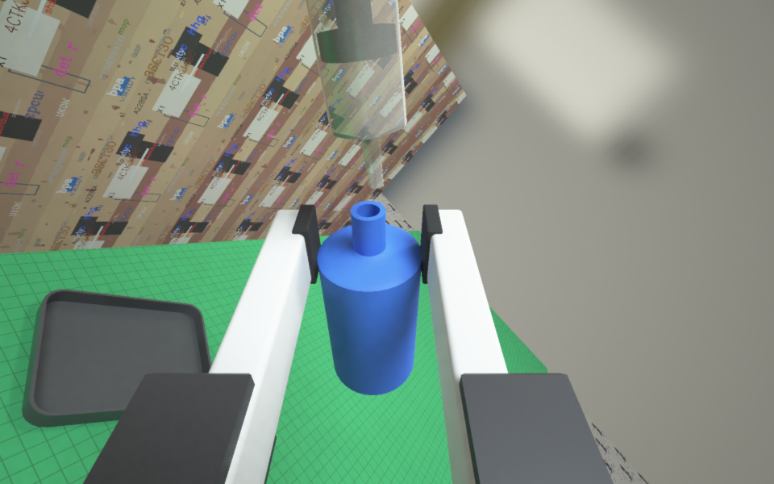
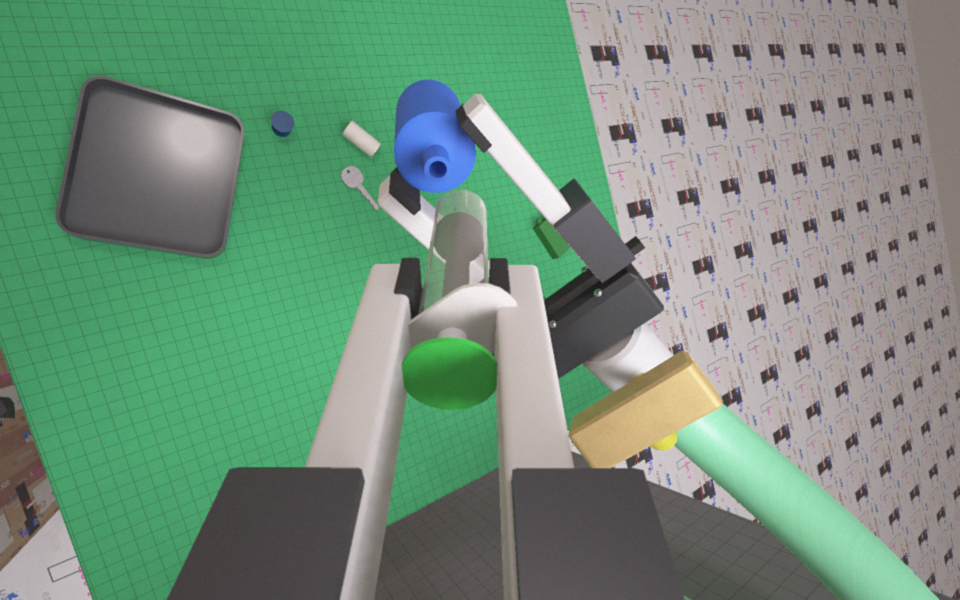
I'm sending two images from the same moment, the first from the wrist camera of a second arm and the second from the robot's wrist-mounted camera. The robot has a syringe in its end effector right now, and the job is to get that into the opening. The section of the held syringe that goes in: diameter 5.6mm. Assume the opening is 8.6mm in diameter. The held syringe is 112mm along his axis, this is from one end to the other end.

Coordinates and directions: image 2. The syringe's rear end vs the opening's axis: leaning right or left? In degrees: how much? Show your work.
Tip at (462, 194)
50 mm back along its center line: (458, 252)
If it were straight, that would be at (476, 251)
The difference has a component of 17.6 px left
At about 2.71 px/mm, that's 17.6 / 2.71 = 6.5 mm
Its rear end leans asin(6.5 / 50) = 7° that way, so its tip points right
Answer: 7° left
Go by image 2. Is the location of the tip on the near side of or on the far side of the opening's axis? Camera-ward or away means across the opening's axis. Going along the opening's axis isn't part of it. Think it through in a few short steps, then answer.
Image 2: tip at (462, 194), opening at (438, 169)
Image 1: tip at (376, 185), opening at (368, 210)
Let g be the gap along the axis, d the offset away from image 2's camera, and s the offset to the right in image 2
s ≈ 8.7 mm
In image 2 it looks 12.4 mm out along the axis: 0.36 g + 0.93 d - 0.05 s = 12.4
In image 1 it looks 7.6 mm out along the axis: 0.83 g - 0.46 d - 0.32 s = 7.6
Solving: g = 16.6 mm, d = 7.4 mm
Answer: Far side
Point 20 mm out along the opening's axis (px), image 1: (366, 159)
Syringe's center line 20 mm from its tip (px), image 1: (367, 120)
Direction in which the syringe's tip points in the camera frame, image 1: [0.10, 0.82, 0.56]
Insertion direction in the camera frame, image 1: [0.00, 0.78, 0.63]
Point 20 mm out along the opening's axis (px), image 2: (440, 186)
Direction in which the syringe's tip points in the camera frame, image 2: [0.00, -0.61, 0.79]
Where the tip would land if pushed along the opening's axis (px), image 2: (458, 180)
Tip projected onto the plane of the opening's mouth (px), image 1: (377, 228)
